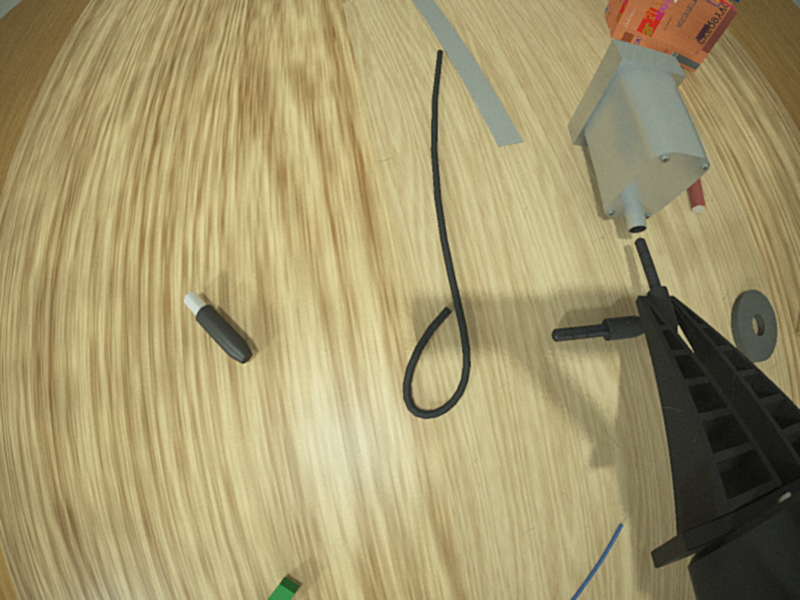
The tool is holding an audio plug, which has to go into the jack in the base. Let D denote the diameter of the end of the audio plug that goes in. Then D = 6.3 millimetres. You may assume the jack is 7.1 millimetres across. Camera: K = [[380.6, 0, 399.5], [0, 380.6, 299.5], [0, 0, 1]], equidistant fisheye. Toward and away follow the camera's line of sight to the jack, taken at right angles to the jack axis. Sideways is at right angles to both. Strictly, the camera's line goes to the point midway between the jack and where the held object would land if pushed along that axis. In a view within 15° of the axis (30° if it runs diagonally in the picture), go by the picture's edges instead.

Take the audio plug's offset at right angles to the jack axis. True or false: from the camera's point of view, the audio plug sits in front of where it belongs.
False
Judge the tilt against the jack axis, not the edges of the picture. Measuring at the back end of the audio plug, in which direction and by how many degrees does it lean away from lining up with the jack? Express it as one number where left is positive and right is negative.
-8.5°
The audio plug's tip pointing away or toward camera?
away
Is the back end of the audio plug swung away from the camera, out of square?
No
